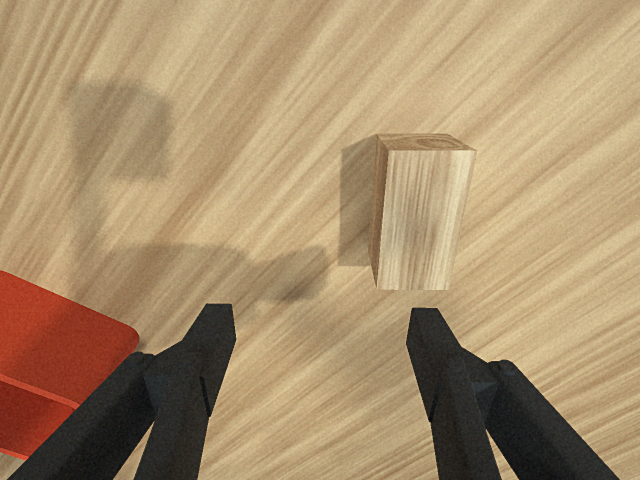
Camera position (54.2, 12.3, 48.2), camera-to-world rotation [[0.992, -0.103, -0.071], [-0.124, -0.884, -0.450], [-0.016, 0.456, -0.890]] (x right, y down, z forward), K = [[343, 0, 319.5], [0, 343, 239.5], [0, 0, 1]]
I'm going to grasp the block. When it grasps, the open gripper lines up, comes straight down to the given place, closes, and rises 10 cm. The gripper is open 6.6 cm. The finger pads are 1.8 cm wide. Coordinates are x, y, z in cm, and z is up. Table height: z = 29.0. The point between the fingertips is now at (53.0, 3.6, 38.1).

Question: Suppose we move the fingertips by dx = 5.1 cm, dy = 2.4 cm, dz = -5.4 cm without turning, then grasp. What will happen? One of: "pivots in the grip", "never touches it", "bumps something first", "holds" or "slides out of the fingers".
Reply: holds

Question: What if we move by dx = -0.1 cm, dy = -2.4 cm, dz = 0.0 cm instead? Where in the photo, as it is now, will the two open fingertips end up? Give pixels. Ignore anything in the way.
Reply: (245, 367) and (406, 371)

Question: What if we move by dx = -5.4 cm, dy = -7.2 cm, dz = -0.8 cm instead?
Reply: (167, 431) and (297, 434)

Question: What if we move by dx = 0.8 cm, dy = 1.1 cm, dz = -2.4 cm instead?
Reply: (259, 264) and (415, 267)

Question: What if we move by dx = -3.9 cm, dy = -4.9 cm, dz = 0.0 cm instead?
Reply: (176, 413) and (322, 417)

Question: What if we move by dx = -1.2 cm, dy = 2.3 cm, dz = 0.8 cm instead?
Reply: (177, 288) and (377, 292)

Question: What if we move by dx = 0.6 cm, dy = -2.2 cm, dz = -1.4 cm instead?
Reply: (266, 339) and (415, 343)

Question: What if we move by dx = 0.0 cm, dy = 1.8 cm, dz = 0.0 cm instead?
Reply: (222, 282) and (408, 286)
